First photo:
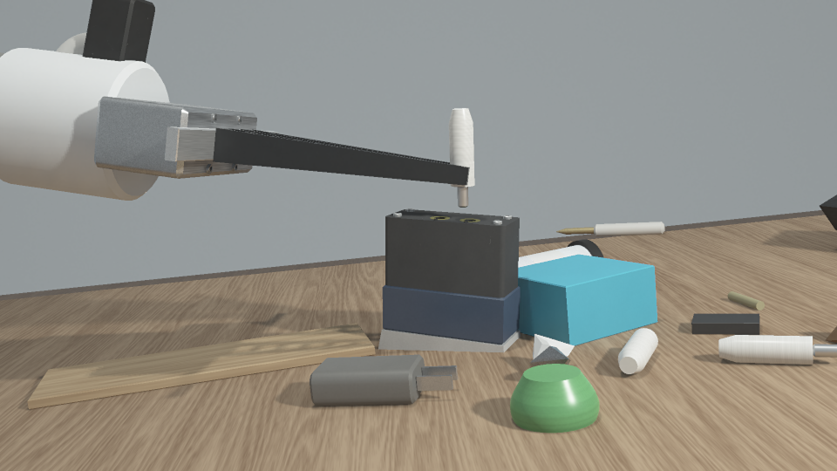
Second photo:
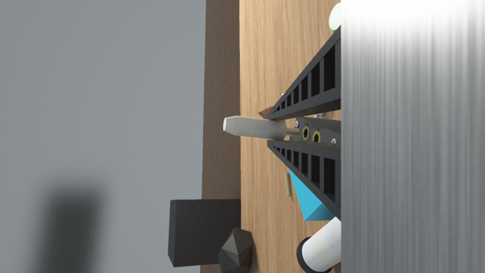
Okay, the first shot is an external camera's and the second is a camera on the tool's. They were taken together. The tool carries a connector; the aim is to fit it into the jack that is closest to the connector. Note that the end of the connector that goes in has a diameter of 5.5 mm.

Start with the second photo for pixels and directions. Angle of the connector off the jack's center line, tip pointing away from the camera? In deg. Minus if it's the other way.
2

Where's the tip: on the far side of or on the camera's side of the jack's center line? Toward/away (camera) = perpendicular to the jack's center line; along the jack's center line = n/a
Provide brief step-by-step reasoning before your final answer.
The second photo: tip at [298, 132], jack at [305, 133]
The first photo: tip at [463, 207], jack at [470, 220]
Let g be the gap along the axis, d the offset away from the second photo's camera, and s the offset downward in the second photo
s ≈ 0.3 mm
In the second photo it looks 4.5 mm out along the axis: 0.91 g + 0.42 d = 4.5
In the first photo it looks -3.5 mm across the axis (right is positive): 0.99 d + 0.16 s = -3.5
Solving: g = 6.6 mm, d = -3.6 mm
Final answer: camera's side
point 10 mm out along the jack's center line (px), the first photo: [470, 200]
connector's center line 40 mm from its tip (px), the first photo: [460, 127]
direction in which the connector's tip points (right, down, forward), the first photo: [0.04, 0.98, 0.20]
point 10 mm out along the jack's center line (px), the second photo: [291, 131]
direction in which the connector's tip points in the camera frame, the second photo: [0.96, 0.11, 0.25]
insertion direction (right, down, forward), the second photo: [0.97, 0.09, 0.22]
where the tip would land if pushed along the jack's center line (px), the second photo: [308, 133]
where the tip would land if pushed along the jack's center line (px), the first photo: [463, 219]
